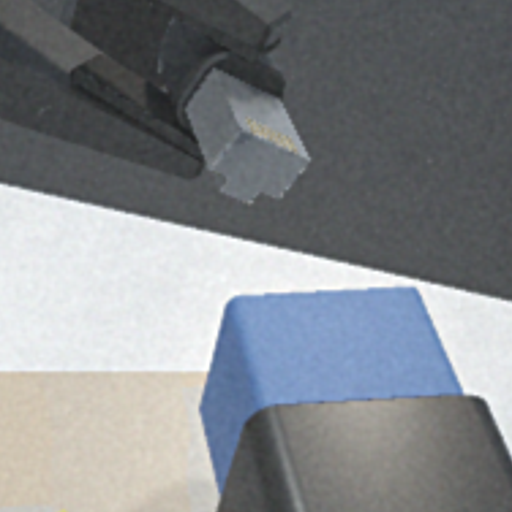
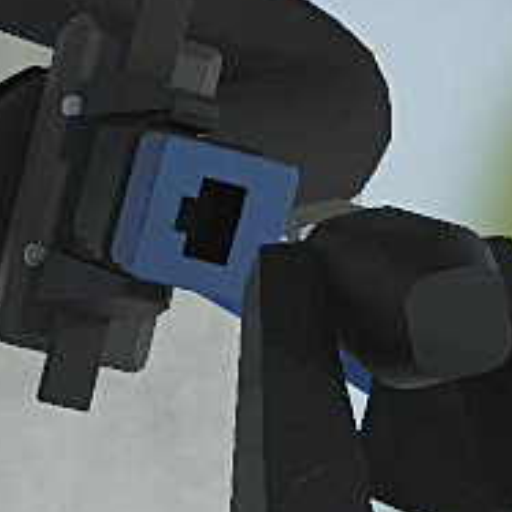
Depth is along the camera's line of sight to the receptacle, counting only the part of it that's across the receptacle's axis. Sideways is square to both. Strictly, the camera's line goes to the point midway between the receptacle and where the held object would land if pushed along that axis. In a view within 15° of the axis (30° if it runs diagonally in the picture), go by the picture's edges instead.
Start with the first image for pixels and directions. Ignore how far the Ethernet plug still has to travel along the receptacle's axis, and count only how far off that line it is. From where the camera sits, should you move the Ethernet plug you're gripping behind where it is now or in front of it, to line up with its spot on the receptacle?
Behind
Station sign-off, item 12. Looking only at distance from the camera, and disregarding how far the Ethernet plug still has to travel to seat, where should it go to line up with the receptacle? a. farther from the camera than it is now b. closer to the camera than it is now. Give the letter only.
a
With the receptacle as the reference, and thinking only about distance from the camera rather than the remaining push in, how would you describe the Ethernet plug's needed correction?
Further from the camera
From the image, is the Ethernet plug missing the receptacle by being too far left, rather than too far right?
No
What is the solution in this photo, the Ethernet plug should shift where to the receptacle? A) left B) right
A
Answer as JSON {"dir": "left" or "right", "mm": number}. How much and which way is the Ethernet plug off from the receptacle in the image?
{"dir": "right", "mm": 2}
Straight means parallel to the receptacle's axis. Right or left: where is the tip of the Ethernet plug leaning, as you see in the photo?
right
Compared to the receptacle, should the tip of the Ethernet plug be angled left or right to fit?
Left.
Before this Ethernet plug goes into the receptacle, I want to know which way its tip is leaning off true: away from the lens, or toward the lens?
Toward the lens
